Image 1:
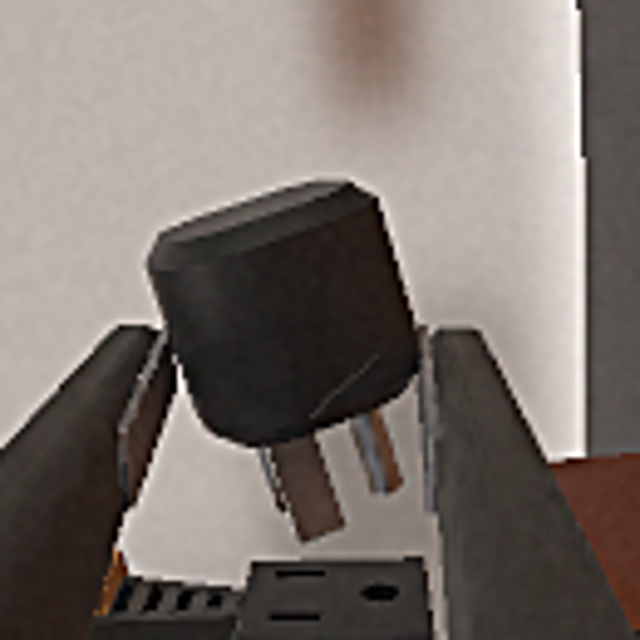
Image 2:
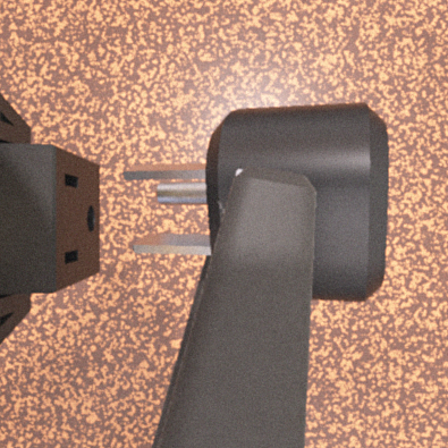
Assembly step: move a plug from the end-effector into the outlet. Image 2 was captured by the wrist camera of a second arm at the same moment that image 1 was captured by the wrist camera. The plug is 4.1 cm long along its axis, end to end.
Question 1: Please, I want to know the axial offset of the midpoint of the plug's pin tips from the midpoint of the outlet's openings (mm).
11.4 mm

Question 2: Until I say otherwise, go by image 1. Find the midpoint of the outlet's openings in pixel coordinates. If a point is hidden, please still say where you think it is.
[335, 593]

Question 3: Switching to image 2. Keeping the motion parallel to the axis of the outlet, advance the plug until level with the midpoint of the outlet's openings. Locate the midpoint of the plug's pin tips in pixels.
[84, 200]

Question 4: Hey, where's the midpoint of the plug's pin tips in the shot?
[147, 200]

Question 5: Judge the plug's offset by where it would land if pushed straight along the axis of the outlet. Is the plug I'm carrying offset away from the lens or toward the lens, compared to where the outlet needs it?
It's offset away from the lens.

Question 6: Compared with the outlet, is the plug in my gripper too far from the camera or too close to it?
It's too far from the camera.

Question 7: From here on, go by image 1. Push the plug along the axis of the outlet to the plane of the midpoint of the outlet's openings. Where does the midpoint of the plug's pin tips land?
[349, 582]

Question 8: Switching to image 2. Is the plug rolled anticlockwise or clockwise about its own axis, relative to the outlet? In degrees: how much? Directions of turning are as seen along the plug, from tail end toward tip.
Anticlockwise, 17°

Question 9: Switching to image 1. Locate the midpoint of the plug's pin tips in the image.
[346, 505]

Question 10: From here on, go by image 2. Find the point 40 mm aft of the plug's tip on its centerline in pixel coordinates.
[373, 200]

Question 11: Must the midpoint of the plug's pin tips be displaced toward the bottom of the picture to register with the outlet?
Yes

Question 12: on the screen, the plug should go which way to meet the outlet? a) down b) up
a

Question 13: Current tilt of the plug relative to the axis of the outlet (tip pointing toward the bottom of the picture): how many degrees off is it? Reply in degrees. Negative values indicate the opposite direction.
0

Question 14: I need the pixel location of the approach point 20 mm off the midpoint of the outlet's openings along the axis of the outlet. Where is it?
[193, 218]

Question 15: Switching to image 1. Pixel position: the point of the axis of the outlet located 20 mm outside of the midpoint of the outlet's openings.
[330, 453]

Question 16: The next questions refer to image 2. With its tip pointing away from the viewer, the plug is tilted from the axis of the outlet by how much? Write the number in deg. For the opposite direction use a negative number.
15

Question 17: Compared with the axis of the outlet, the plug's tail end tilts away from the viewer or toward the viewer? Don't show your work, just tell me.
Toward

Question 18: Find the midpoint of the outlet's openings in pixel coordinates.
[81, 218]

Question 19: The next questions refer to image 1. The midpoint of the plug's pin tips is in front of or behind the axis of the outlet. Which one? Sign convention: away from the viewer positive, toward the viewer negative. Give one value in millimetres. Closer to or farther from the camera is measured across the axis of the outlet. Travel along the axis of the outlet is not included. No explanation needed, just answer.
3.3

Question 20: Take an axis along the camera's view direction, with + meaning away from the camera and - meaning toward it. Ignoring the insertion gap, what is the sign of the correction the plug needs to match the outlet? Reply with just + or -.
-
